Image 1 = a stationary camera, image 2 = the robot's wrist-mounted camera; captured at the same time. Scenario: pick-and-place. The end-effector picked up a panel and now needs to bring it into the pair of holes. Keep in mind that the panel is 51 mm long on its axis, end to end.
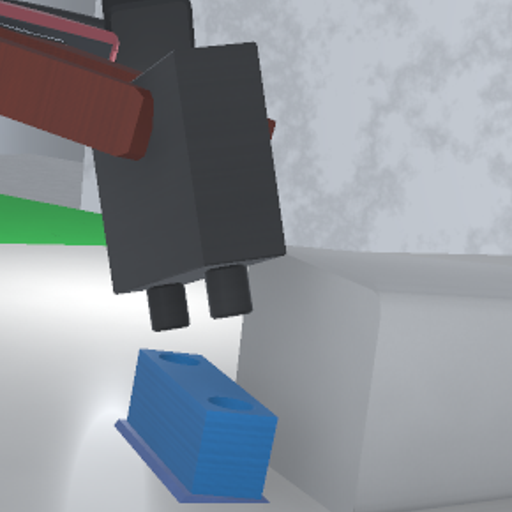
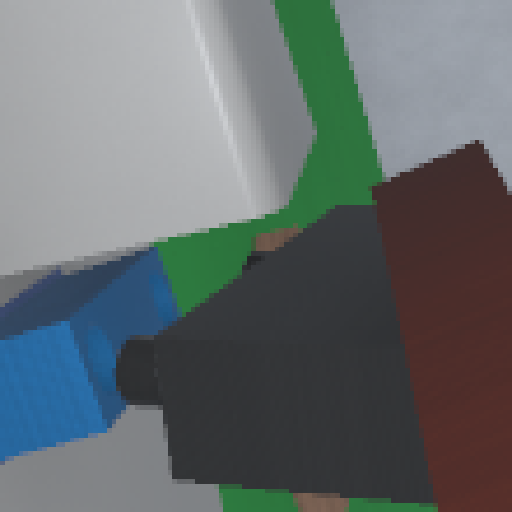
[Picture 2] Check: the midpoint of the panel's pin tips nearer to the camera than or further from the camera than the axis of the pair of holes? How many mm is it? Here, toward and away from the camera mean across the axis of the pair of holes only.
7 mm nearer

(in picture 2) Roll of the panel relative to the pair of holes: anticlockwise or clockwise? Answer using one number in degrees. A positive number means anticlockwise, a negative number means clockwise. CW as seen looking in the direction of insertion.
3

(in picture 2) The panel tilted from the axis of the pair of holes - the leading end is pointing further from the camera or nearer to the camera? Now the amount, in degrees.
15° further

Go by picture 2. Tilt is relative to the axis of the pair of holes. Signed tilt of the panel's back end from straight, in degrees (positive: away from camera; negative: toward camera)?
-15°

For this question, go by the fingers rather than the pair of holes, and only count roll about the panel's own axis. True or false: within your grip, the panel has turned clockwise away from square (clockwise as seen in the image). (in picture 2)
True

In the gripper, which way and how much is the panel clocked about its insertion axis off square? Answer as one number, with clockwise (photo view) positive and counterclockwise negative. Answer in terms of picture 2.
22°

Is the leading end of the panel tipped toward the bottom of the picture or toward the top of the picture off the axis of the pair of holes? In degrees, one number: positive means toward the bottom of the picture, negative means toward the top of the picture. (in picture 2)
-17
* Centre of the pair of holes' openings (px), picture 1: (204, 380)
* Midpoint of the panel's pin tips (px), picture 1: (200, 323)
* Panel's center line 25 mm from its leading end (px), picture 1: (183, 205)
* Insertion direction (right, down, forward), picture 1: [-0.15, 0.94, 0.30]
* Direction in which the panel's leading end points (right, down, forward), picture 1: [0.15, 0.99, 0.06]
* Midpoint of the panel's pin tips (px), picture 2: (196, 322)
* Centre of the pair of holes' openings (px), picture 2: (135, 326)
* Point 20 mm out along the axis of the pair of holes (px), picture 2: (269, 285)
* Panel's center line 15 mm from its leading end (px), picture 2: (300, 325)
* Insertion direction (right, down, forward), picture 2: [-0.92, 0.29, 0.25]
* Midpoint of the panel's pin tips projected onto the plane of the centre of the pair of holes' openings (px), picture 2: (124, 343)
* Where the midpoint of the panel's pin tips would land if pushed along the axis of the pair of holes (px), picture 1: (191, 371)
